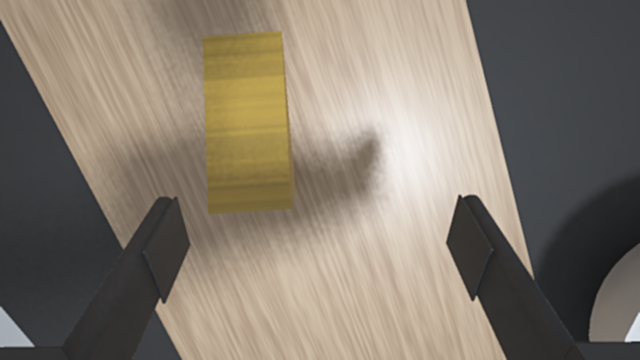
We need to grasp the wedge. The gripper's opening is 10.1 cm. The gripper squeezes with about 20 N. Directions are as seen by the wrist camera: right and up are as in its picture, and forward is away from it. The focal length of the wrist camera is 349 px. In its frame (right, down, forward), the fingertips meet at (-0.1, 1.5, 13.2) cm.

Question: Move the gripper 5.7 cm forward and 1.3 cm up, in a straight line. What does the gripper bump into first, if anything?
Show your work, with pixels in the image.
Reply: Path of the gripper's tip: (318, 220) to (318, 183)
Height above the table: 9.0 cm to 3.1 cm
After 5.1 cm, a finger hits the wedge at (223, 205).
Answer: The wedge

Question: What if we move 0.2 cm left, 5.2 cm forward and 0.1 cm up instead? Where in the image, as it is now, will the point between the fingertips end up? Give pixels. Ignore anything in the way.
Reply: (315, 207)

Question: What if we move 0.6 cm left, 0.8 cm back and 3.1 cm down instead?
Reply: (301, 309)

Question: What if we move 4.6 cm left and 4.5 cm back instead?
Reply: (132, 241)

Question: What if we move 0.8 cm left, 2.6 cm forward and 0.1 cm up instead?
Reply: (300, 210)

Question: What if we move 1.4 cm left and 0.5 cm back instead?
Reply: (281, 222)

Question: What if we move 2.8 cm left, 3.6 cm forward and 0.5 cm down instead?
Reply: (259, 223)

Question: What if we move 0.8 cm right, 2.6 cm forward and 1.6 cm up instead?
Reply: (335, 179)

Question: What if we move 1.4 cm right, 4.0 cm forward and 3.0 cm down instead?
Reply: (347, 272)
